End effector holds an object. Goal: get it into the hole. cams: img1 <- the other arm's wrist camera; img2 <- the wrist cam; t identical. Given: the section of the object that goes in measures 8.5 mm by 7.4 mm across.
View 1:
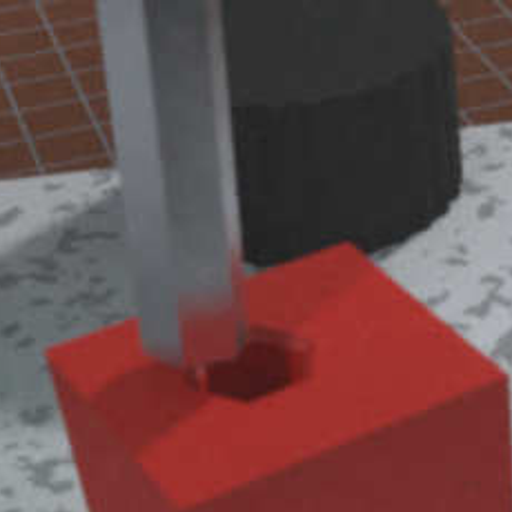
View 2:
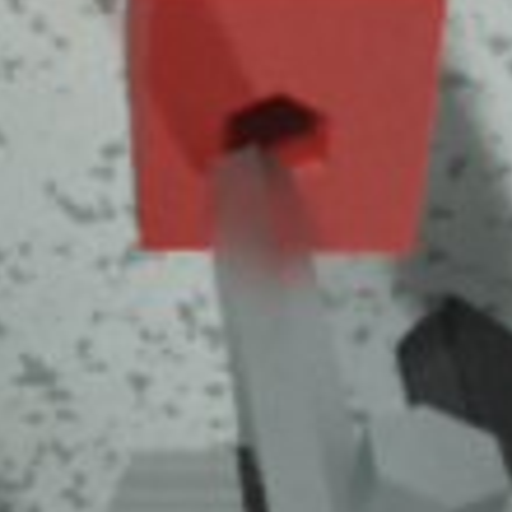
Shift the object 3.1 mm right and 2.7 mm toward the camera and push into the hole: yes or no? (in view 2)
No. Swing the object's rear end 5° away from the camera, pivoting on its tip. Roll it 7° counterclockwise, as seen from its rear end. Then make that move, and push it straight in.
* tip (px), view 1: (196, 346)
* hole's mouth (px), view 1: (250, 362)
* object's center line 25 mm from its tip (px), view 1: (162, 36)
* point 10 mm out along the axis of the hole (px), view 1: (231, 252)
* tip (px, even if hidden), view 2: (247, 181)
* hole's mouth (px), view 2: (275, 142)
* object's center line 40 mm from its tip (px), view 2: (305, 484)
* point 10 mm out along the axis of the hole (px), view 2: (288, 211)
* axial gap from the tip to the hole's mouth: 1.5 mm
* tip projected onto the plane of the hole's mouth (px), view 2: (245, 171)
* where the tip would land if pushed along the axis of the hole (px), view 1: (199, 362)
